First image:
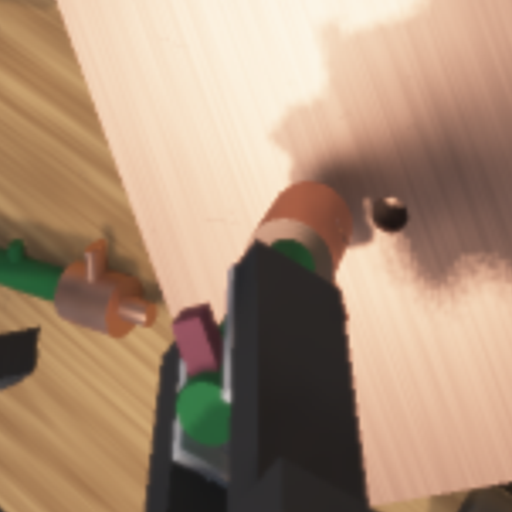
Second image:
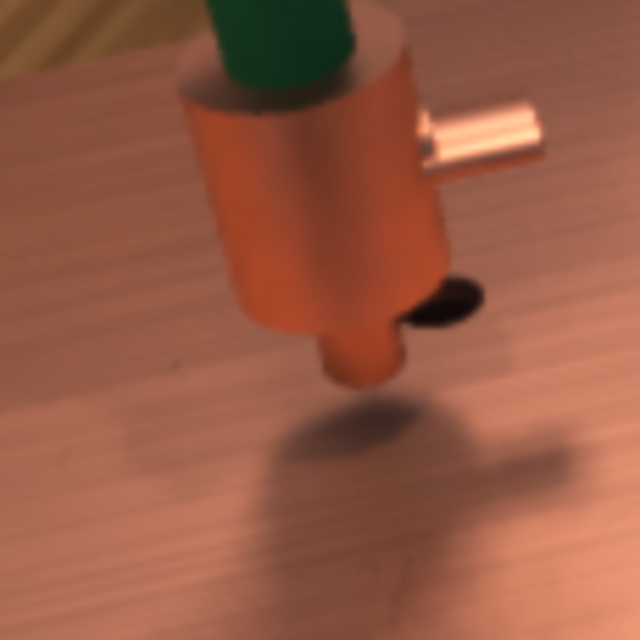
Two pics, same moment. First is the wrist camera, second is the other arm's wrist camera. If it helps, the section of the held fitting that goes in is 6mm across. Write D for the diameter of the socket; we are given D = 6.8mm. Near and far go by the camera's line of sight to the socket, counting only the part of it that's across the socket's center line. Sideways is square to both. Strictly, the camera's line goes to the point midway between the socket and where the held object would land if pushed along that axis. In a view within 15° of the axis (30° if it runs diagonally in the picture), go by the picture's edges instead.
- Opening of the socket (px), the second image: (439, 301)
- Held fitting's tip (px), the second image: (365, 364)
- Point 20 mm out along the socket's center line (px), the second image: (388, 69)

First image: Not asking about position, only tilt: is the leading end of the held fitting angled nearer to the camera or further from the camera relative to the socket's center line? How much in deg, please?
0 degrees

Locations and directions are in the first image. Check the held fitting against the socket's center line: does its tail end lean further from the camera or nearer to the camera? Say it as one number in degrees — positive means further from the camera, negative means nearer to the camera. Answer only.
0
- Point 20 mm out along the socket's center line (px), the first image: (371, 262)
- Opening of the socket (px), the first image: (389, 215)
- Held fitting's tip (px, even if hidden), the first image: (320, 205)
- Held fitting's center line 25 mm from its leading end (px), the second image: (289, 53)
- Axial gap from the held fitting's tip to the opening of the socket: 3.4 mm
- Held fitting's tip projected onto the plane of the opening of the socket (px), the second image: (375, 402)

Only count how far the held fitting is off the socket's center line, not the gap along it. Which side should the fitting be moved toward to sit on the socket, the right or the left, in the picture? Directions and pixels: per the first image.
right
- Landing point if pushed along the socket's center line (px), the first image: (324, 198)
